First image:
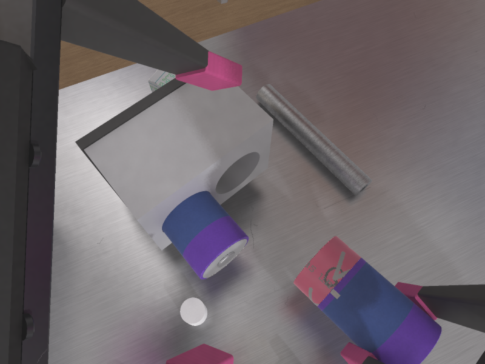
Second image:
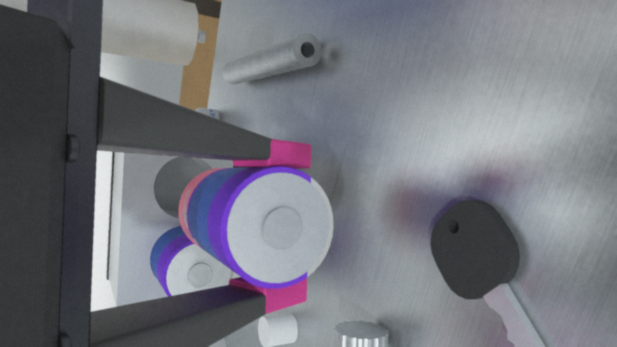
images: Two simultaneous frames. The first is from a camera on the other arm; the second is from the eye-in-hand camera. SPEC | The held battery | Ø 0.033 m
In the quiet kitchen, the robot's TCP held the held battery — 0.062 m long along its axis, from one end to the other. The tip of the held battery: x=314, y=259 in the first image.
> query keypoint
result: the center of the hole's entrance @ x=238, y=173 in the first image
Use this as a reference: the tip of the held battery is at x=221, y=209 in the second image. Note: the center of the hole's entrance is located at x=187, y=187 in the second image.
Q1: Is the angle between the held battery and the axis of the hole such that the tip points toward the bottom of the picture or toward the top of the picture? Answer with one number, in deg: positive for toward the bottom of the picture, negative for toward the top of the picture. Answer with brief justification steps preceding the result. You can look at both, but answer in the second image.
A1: Tip at x=221, y=209
50 mm back along its center line: x=266, y=223
If it were straight, that would be at x=272, y=234
The difference has a component of 12.0 px toward the top of the picture
At about 3.36 px/mm, that's 12.0 / 3.36 = 3.6 mm
Its back end leans asin(3.6 / 50) = 4° that way, so its tip points toward the bottom of the picture
Final answer: 4
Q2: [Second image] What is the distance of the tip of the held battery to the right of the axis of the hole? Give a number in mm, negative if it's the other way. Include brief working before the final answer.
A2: Tip at x=221, y=209, hole at x=187, y=187
Gap along the axis ≈ 64.0 mm
Pushed straight in, it lands at x=183, y=191
Its miss has a component of 3.1 px left
Scale that way ≈ 1.93 px/mm
Offset = 3.1 / 1.93 = 1.6 mm
Final answer: -1.6
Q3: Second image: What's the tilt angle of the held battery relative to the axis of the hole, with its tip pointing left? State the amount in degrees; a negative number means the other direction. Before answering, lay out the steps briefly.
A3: Tip at x=221, y=209
50 mm back along its center line: x=266, y=223
If it were straight, that would be at x=272, y=234
The difference has a component of 6.1 px left
At about 3.15 px/mm, that's 6.1 / 3.15 = 1.9 mm
Its back end leans asin(1.9 / 50) = 2° that way, so its tip points right
Final answer: -2
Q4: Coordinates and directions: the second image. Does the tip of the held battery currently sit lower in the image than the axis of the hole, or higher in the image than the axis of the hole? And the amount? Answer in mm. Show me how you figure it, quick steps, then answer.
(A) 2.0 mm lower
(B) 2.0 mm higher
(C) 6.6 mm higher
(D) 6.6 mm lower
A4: Tip at x=221, y=209, hole at x=187, y=187
Gap along the axis ≈ 64.0 mm
Pushed straight in, it lands at x=183, y=191
Its miss has a component of 3.7 px toward the bottom of the picture
Scale that way ≈ 1.89 px/mm
Offset = 3.7 / 1.89 = 2.0 mm
Final answer: A
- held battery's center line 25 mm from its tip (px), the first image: x=353, y=294
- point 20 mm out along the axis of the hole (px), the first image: x=261, y=197
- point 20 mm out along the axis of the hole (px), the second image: x=196, y=191
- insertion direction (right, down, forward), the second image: [-0.48, -0.08, 0.87]
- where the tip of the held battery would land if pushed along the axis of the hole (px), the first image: x=235, y=174
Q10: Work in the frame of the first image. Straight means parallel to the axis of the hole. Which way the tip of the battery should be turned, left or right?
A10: It should be turned to the right.
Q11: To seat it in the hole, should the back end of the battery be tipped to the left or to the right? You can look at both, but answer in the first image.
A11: left
